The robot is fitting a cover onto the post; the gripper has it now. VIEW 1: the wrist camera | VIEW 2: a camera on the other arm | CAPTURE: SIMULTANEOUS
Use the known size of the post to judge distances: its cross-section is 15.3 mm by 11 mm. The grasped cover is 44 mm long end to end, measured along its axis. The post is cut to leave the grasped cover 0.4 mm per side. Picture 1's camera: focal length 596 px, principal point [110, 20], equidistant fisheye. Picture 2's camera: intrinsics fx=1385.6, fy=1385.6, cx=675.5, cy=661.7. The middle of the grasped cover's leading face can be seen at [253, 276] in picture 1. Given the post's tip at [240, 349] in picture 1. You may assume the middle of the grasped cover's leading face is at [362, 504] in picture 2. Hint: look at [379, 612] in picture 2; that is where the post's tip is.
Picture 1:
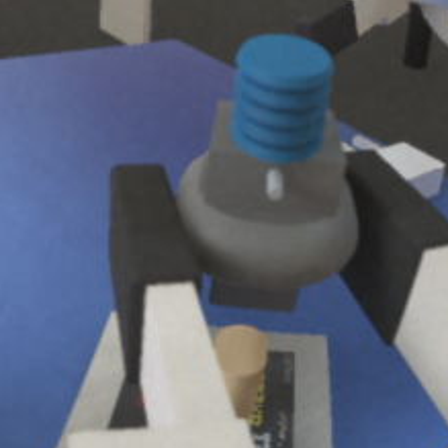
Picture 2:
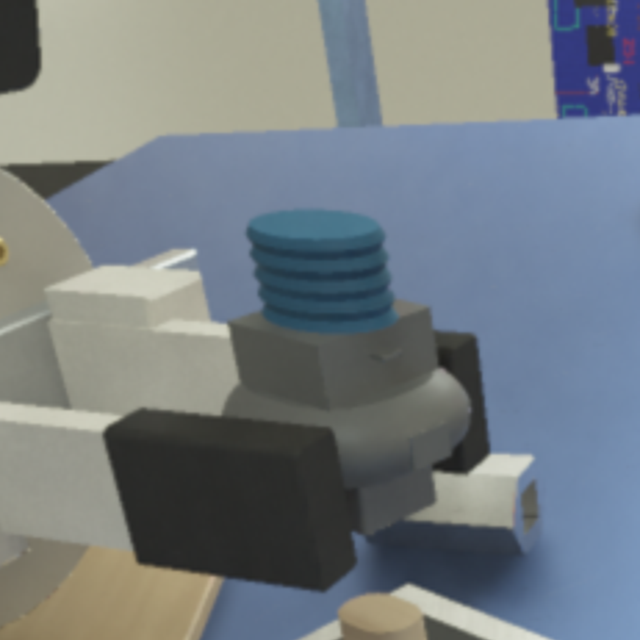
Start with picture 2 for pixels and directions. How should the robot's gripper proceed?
It's lined up and straight, so guide it straight on.
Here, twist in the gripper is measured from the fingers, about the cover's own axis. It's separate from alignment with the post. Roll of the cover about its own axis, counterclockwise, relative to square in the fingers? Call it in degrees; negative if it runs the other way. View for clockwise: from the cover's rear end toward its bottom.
-19
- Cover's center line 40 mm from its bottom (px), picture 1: [283, 77]
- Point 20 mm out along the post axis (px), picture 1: [254, 276]
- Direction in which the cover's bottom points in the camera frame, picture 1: [-0.02, 0.97, 0.24]
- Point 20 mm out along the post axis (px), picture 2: [360, 502]
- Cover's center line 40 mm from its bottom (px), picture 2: [318, 252]
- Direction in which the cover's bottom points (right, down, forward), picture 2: [0.04, 0.85, 0.52]
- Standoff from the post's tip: 19.7 mm
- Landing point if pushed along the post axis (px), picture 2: [380, 612]
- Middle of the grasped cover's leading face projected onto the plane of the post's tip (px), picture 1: [240, 348]
